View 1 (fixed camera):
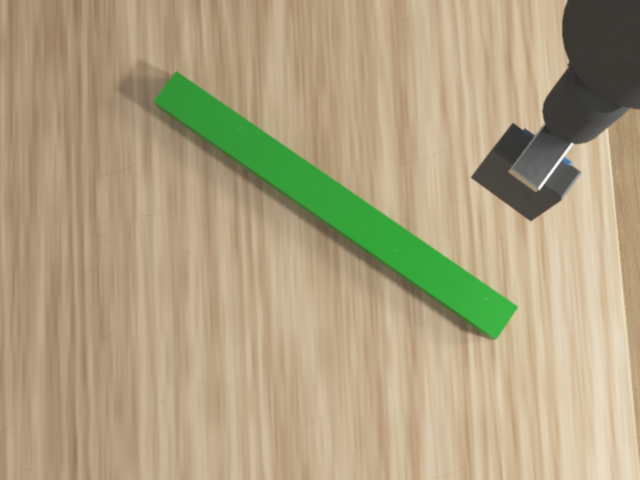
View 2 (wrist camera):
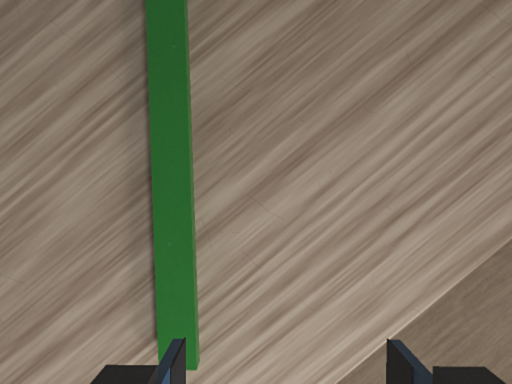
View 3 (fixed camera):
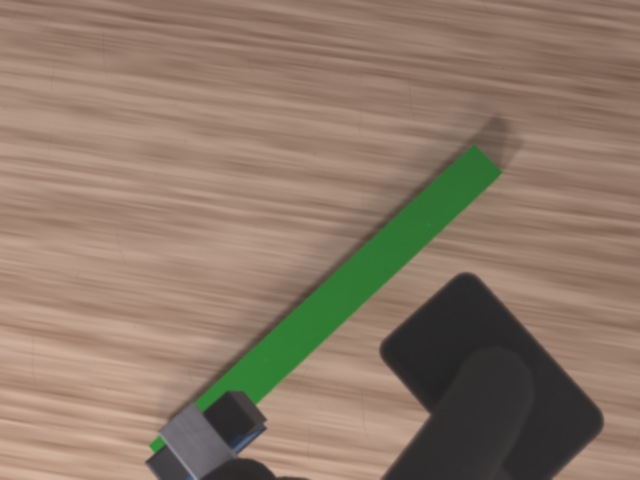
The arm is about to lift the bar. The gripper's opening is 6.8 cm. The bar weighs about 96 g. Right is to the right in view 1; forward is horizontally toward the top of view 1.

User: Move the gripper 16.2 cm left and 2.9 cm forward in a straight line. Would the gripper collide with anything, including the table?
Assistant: No
